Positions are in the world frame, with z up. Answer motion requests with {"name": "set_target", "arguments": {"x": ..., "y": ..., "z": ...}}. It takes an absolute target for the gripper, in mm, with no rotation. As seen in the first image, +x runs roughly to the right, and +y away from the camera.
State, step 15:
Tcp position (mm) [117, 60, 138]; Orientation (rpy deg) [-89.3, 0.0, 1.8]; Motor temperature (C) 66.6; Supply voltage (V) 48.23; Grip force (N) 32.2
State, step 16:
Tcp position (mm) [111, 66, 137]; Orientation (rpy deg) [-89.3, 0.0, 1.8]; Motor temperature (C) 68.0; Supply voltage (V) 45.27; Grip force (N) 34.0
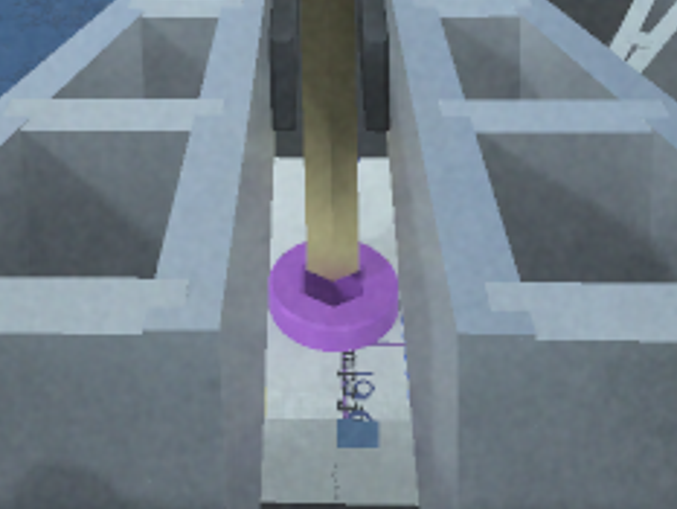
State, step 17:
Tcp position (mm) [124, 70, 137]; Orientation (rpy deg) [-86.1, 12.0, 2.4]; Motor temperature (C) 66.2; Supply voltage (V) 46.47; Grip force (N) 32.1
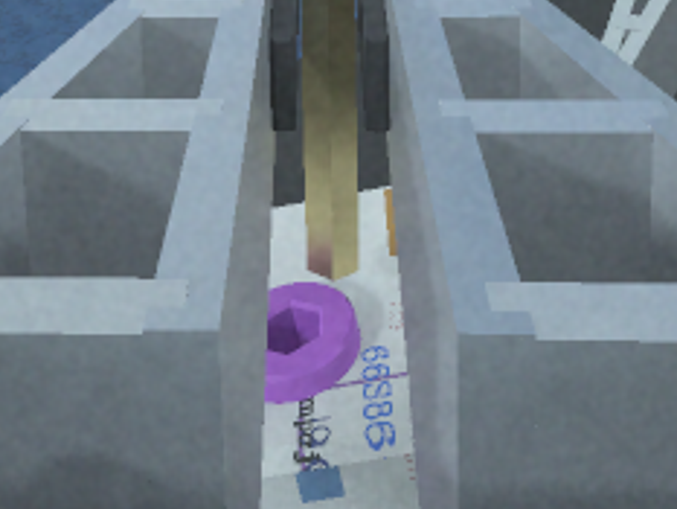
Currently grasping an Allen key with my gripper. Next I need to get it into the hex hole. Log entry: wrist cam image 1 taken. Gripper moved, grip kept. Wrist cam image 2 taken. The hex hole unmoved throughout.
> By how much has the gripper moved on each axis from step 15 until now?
[7, 10, -1]
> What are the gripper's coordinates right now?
[124, 70, 137]
